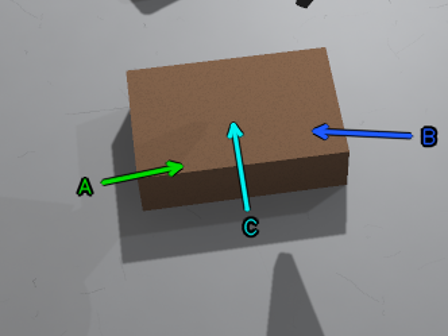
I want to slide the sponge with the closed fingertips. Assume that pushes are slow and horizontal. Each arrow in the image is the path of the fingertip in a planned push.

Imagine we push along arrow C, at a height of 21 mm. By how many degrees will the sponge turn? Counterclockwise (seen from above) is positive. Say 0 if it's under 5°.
0
